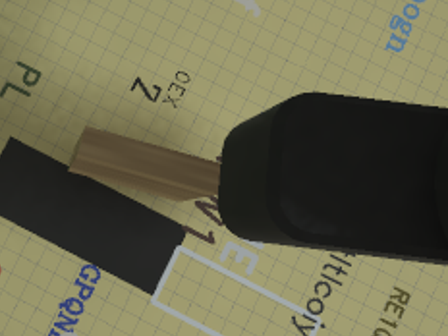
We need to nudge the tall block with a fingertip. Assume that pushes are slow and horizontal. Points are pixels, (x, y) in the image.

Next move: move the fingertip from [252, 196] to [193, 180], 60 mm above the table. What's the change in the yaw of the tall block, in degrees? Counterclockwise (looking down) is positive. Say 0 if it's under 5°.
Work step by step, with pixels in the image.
In the image, it goes mostly left.
The center of mass is at [137, 168]. Projected to the push's height, it's at [144, 164].
The push's line passes through the center of mass.
Pushing left, through the center of mass, slides it with almost no turn.
Answer: 0
